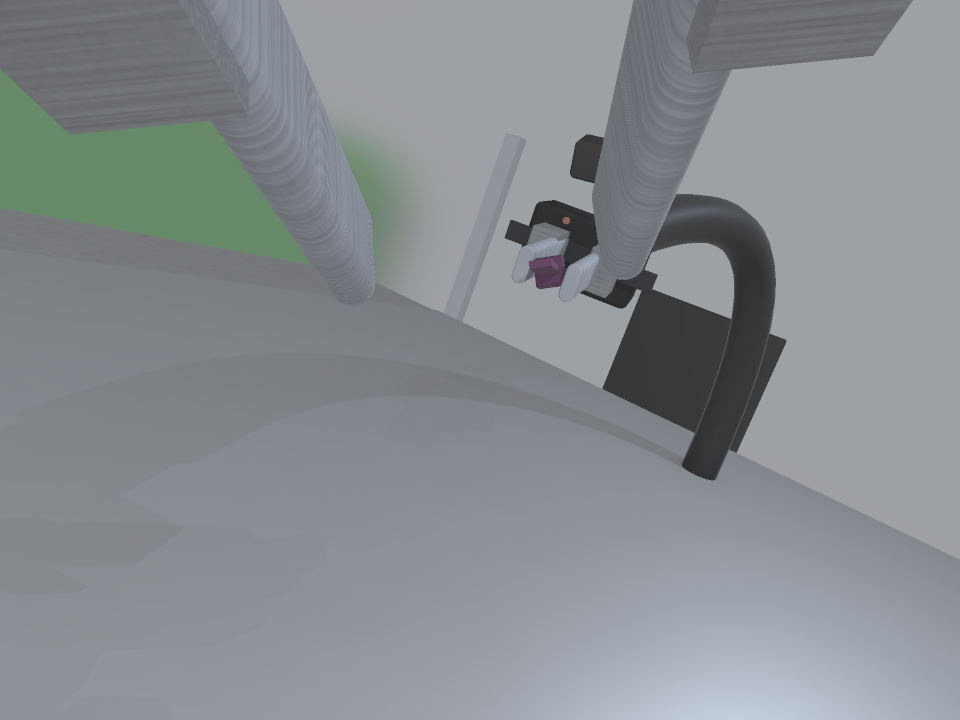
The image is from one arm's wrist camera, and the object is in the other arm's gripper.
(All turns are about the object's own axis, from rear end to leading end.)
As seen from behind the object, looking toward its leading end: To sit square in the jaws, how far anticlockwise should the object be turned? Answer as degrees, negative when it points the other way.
29
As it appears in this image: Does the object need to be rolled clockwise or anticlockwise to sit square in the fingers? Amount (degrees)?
29° clockwise
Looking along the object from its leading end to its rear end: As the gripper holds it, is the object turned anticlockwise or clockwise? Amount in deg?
29° anticlockwise
